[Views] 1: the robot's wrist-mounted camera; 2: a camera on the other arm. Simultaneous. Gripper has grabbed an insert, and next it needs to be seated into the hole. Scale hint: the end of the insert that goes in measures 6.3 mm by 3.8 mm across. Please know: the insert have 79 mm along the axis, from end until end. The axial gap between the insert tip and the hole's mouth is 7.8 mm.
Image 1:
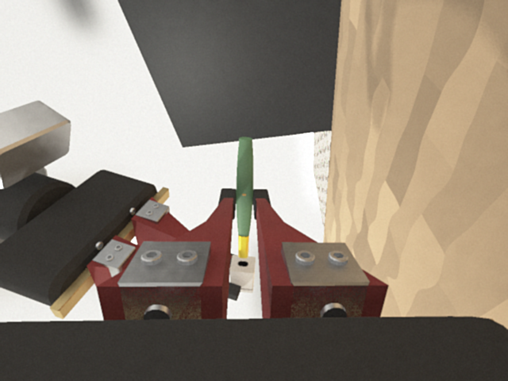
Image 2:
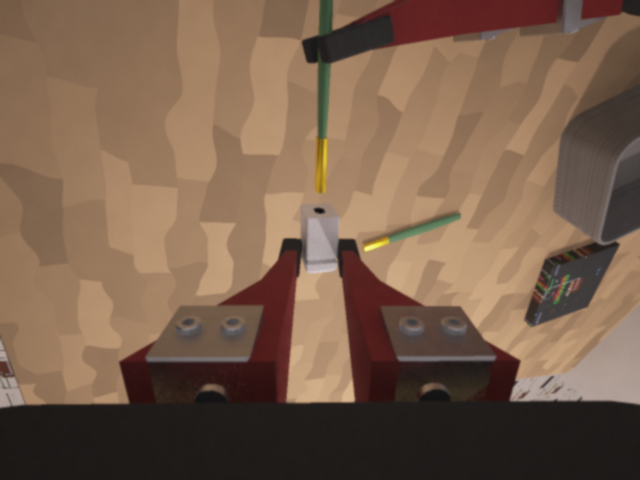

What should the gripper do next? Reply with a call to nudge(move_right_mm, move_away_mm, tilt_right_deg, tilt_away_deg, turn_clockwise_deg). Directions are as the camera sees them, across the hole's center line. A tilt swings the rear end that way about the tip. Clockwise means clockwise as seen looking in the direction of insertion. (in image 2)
nudge(0.0, 0.0, 0, 0, 0)
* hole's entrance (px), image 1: (243, 263)
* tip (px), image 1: (243, 255)
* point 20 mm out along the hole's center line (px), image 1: (243, 242)
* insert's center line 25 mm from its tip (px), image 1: (243, 227)
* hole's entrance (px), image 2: (319, 210)
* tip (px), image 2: (320, 190)
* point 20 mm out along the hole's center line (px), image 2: (321, 157)
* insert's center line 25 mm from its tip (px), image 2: (322, 119)
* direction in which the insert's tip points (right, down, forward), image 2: [-0.04, 0.89, 0.45]
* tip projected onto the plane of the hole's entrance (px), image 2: (319, 210)
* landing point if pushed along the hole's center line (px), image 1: (243, 263)
